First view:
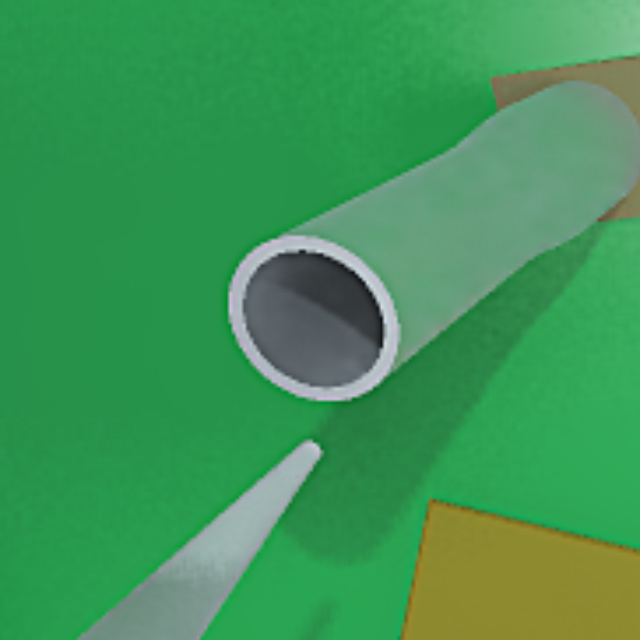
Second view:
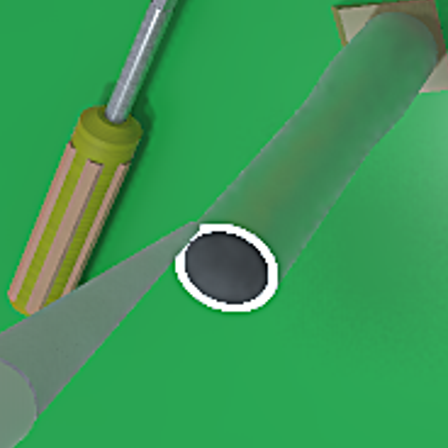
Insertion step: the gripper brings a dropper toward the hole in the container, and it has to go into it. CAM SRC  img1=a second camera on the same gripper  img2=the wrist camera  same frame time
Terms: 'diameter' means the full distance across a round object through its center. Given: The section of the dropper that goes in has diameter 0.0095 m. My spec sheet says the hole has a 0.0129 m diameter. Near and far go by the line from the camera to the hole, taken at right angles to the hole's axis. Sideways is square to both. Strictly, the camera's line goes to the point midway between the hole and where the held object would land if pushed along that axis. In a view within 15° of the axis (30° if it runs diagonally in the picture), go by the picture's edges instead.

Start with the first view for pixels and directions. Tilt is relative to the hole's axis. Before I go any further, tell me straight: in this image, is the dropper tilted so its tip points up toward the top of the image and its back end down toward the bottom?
Yes
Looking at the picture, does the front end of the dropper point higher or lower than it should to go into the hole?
higher
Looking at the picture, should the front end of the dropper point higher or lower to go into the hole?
lower
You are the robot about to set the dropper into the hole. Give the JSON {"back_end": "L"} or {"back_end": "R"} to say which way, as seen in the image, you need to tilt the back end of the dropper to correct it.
{"back_end": "R"}
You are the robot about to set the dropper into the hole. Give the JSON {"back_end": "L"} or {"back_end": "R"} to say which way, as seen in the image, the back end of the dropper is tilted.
{"back_end": "L"}
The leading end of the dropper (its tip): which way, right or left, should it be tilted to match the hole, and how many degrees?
Left, 3°
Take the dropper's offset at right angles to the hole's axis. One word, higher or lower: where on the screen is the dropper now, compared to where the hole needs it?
lower
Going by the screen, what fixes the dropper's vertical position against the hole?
Bring it higher
